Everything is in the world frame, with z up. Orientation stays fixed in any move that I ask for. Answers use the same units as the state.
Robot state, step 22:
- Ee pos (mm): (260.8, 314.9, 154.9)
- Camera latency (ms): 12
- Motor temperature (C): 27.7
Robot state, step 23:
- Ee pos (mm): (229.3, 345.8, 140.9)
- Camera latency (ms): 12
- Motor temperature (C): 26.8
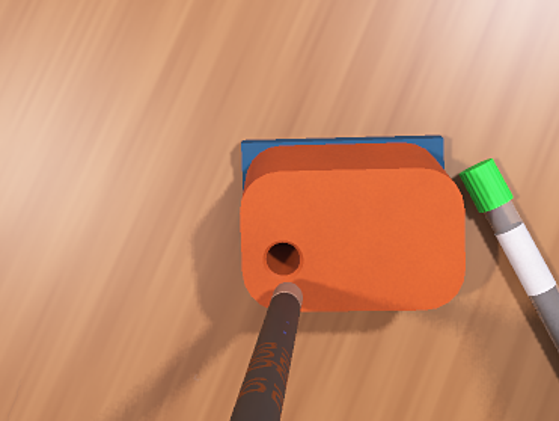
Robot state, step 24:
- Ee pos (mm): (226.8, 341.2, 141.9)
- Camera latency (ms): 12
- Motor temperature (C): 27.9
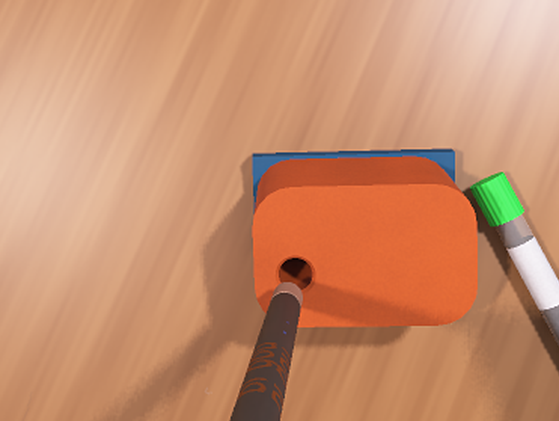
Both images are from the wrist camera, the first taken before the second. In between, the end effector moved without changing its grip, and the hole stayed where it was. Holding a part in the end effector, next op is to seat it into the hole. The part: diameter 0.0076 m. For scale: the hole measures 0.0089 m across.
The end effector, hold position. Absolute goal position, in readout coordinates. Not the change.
(226.8, 341.2, 141.9)
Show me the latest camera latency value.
12 ms
